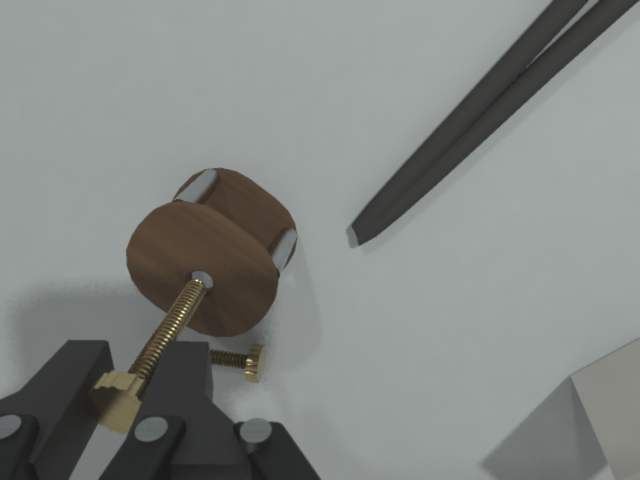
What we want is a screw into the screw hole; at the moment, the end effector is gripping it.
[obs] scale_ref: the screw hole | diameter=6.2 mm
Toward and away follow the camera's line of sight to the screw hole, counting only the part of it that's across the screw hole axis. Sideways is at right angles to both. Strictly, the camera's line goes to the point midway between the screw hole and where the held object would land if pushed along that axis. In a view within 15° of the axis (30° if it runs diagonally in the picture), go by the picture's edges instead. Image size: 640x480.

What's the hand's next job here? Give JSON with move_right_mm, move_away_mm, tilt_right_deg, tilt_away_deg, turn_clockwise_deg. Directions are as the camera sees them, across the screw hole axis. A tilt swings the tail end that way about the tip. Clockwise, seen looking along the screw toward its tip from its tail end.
{"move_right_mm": 0.0, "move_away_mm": 0.0, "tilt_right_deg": -1, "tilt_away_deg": -2, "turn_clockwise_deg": 0}
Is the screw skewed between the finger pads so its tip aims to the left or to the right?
Right
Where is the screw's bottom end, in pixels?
[197, 287]
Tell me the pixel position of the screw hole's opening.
[199, 283]
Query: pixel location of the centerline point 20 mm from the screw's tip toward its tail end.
[162, 341]
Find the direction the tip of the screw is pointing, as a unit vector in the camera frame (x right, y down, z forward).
[0.15, -0.48, 0.87]
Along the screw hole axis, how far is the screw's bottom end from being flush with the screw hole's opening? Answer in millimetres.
1.7 mm
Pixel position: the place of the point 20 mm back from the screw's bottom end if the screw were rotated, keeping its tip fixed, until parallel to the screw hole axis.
[161, 338]
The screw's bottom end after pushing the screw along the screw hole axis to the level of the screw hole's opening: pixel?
[199, 283]
